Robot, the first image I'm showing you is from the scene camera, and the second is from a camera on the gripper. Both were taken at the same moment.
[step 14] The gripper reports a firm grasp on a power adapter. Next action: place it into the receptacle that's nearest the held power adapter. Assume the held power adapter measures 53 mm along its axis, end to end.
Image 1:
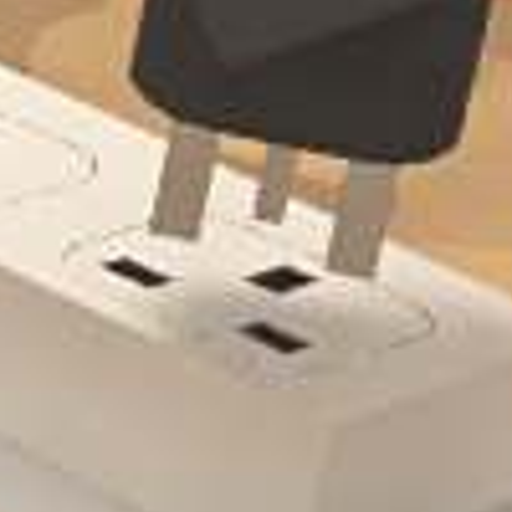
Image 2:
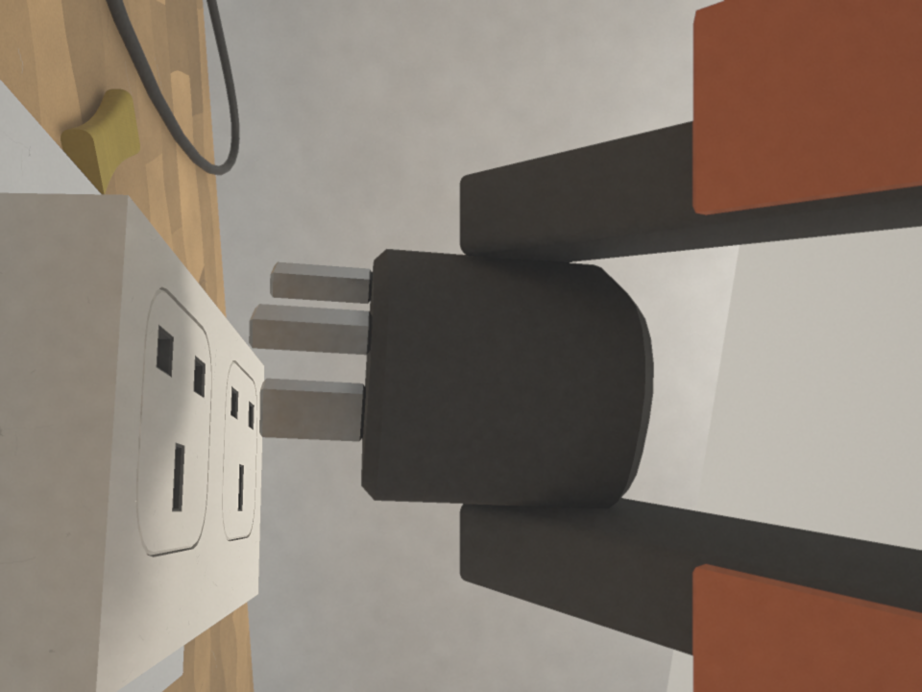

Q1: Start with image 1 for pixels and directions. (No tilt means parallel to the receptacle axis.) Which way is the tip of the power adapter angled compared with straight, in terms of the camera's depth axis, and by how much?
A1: Toward the camera, 4°
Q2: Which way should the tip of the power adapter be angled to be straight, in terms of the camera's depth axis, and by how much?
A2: Away from the camera, 4°
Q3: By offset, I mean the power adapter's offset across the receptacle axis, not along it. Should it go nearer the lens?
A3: No
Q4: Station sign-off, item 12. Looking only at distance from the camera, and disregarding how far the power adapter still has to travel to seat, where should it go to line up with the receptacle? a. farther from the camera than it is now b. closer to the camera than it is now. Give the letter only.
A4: a
